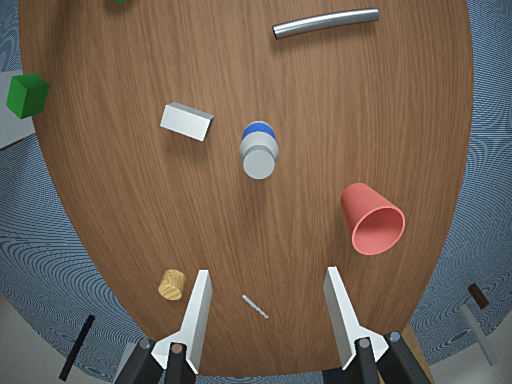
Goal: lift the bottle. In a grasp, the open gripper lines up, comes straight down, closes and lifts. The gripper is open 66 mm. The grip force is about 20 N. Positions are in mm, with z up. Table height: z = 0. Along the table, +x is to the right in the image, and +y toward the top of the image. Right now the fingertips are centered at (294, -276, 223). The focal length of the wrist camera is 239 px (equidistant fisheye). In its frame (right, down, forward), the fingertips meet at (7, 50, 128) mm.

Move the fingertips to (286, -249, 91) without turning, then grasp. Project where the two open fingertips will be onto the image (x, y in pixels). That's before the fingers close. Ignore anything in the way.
(222, 159) and (289, 157)

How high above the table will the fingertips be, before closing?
91 mm

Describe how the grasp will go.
It's held firmly, and lifts cleanly.

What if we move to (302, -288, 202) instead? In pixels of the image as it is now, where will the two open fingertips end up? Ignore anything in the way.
(229, 270) and (326, 267)

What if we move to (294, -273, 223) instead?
(209, 277) and (326, 274)

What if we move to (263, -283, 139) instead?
(192, 213) and (266, 213)

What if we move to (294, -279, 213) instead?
(213, 271) and (320, 268)

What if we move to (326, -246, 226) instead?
(267, 244) and (390, 236)

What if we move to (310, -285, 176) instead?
(242, 243) and (329, 240)

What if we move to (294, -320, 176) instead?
(225, 273) and (304, 272)

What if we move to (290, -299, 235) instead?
(206, 318) and (315, 316)
